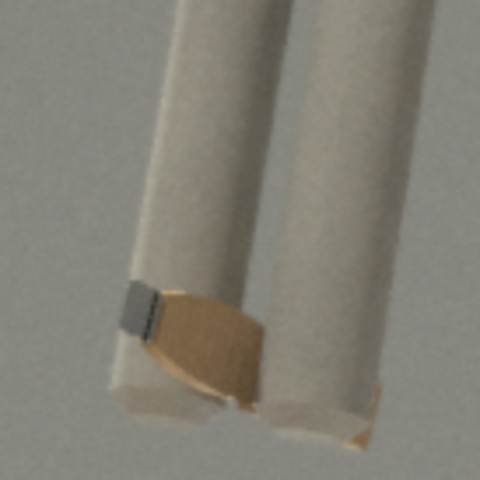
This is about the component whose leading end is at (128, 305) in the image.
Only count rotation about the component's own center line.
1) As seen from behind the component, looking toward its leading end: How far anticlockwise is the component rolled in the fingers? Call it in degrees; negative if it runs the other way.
6
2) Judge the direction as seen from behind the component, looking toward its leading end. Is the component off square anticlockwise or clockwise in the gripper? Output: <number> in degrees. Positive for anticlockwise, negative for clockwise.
6
